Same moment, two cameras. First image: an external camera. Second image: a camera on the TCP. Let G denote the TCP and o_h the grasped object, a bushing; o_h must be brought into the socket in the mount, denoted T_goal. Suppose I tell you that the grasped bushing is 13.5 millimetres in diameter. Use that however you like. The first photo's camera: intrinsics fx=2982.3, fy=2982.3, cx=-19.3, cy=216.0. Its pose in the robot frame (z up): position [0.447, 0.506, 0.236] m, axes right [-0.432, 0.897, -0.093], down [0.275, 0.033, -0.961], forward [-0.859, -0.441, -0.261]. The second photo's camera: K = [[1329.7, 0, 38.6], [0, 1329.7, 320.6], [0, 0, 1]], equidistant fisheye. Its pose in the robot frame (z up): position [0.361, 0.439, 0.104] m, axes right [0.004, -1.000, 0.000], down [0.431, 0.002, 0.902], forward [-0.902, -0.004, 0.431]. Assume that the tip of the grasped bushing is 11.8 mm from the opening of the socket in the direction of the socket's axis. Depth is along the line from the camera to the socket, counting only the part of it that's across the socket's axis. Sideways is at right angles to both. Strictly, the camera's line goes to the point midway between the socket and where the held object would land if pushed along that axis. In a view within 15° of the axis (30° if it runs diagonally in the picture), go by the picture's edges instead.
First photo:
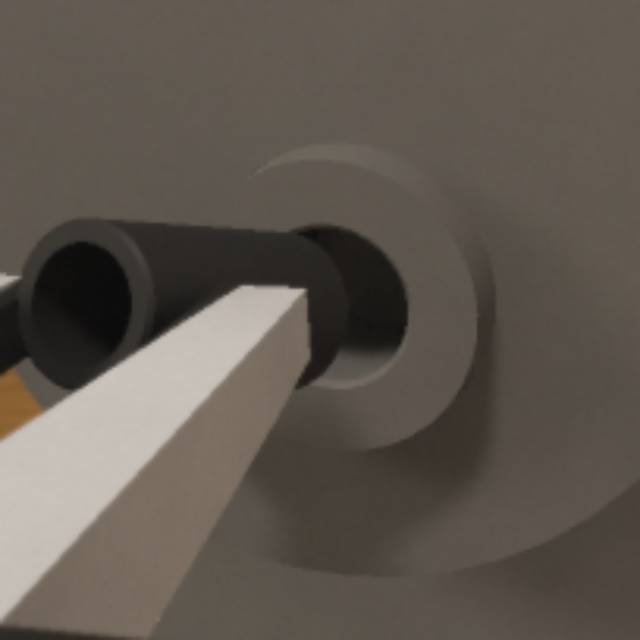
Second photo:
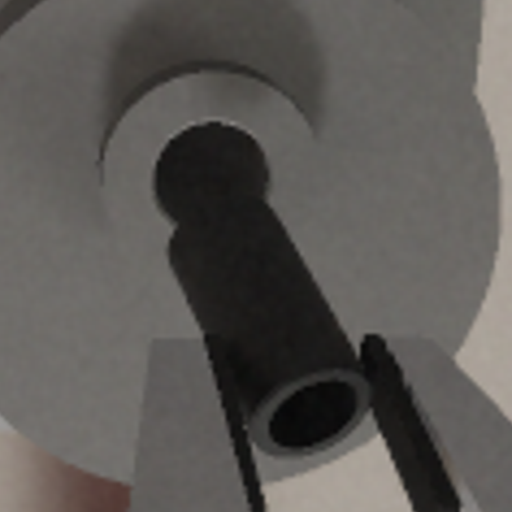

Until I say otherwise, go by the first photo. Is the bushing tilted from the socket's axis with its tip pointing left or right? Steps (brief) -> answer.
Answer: Tip at (279, 311)
20 mm back along its center line: (139, 307)
If it were straight, that would be at (191, 388)
The difference has a component of 62.1 px left
At about 11.89 px/mm, that's 62.1 / 11.89 = 5.2 mm
Its tail end leans asin(5.2 / 20) = 15° that way, so its tip points right
Final answer: right
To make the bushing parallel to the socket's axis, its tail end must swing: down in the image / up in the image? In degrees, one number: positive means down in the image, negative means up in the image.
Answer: 16
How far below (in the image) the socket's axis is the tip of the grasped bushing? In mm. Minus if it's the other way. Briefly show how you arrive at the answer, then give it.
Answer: Tip at (279, 311), socket at (329, 306)
Gap along the axis ≈ 11.8 mm
Pushed straight in, it lands at (326, 271)
Its miss has a component of 35.2 px up in the image
Scale that way ≈ 10.75 px/mm
Offset = 35.2 / 10.75 = 3.3 mm
Final answer: -3.3
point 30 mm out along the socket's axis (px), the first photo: (204, 420)
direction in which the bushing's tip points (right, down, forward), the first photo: [0.64, 0.04, 0.77]
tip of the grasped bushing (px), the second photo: (223, 241)
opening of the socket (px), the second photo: (211, 179)
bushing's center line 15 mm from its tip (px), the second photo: (270, 330)
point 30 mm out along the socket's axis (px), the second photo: (248, 278)
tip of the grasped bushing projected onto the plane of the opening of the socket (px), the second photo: (211, 204)
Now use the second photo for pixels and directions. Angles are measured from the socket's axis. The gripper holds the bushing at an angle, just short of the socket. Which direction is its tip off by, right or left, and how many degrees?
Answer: Left, 6 degrees
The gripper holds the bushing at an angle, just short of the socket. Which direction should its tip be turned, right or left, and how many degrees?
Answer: Right, 6 degrees
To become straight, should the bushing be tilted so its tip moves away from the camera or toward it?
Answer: It should be tilted so its tip moves away from the camera.
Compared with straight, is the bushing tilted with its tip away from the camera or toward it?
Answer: It's tilted with its tip toward the camera.
